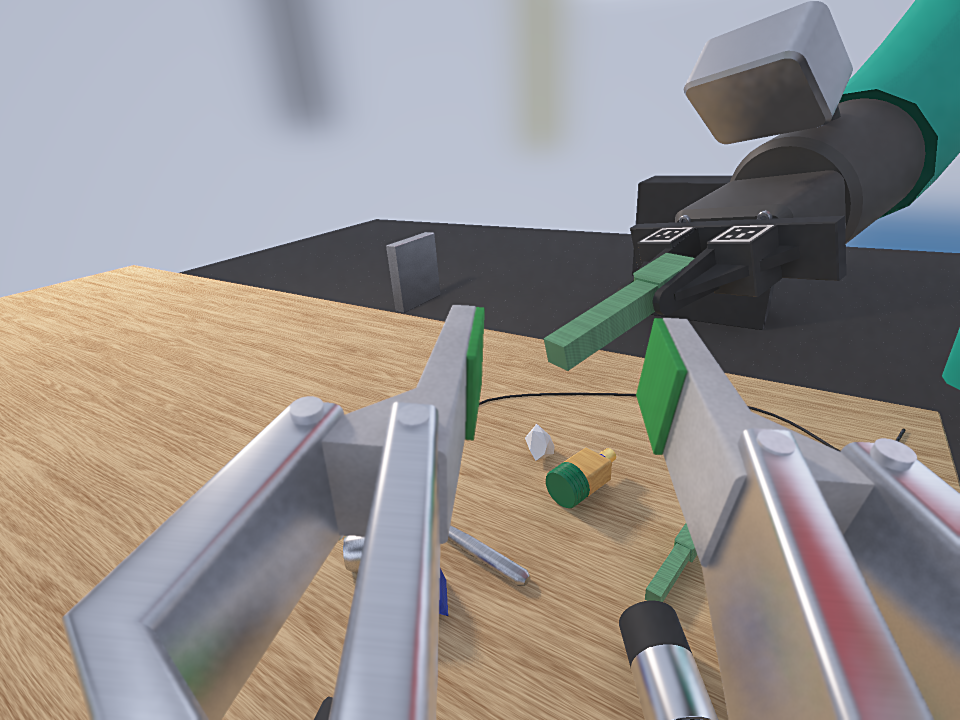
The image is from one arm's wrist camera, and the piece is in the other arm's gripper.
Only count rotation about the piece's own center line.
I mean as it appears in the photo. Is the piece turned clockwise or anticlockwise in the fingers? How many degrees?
9° clockwise

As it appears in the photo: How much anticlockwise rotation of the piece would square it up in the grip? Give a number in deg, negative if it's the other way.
9

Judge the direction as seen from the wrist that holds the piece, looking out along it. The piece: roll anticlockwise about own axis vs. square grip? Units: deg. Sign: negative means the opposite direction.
9
